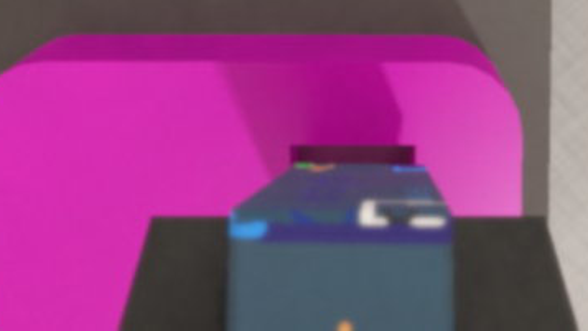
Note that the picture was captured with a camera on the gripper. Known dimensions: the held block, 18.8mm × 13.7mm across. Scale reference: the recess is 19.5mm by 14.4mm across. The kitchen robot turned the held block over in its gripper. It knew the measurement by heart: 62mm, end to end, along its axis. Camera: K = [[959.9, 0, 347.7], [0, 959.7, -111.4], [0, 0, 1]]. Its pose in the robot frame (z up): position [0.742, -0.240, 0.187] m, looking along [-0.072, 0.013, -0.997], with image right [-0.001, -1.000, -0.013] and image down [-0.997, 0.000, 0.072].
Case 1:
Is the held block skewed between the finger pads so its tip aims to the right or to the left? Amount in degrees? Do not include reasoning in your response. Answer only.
right, 2°

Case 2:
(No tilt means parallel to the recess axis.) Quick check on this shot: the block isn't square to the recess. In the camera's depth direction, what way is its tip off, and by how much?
Away from the camera, 17°

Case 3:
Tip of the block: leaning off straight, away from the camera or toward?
Away

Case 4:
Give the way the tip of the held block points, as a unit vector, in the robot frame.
[-0.28, -0.03, -0.96]

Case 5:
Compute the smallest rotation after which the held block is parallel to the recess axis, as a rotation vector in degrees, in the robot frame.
[2, -17, 0]

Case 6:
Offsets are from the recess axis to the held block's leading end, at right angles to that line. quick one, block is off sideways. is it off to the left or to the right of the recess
to the right

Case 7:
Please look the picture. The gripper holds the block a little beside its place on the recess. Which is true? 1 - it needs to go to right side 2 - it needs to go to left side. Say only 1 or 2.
2

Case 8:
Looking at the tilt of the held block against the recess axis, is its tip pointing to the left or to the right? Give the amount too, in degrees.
right, 2°

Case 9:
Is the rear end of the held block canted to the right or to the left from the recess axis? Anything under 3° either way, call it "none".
none

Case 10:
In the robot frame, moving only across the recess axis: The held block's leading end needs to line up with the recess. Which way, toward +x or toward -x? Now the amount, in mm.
-x, 0.1 mm
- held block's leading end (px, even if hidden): x=360, y=212
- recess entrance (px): x=352, y=190
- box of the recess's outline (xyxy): [289, 144, 416, 236]
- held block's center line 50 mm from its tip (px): x=345, y=272
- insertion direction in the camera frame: [0.01, -0.07, 1.00]
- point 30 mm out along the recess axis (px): x=350, y=284
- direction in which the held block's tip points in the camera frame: [0.04, 0.21, 0.98]

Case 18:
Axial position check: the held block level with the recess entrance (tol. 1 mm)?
no
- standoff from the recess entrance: 8.4 mm
